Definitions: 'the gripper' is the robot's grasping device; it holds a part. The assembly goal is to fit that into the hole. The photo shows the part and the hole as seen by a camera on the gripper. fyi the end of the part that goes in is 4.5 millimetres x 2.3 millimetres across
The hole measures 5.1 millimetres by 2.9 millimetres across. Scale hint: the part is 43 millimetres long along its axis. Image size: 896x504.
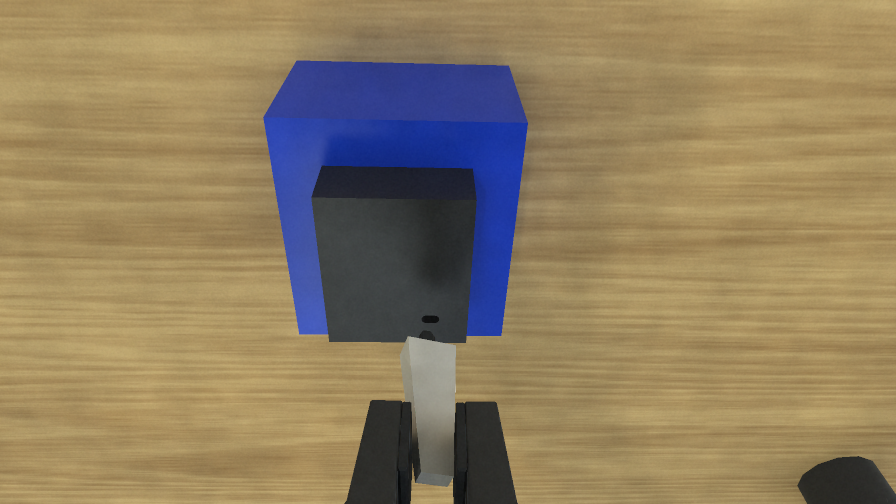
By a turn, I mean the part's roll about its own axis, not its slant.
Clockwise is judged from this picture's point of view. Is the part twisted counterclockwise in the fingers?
No
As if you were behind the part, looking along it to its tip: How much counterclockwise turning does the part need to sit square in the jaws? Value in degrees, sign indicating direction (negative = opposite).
18
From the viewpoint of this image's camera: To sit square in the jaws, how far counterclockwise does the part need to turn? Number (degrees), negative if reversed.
18
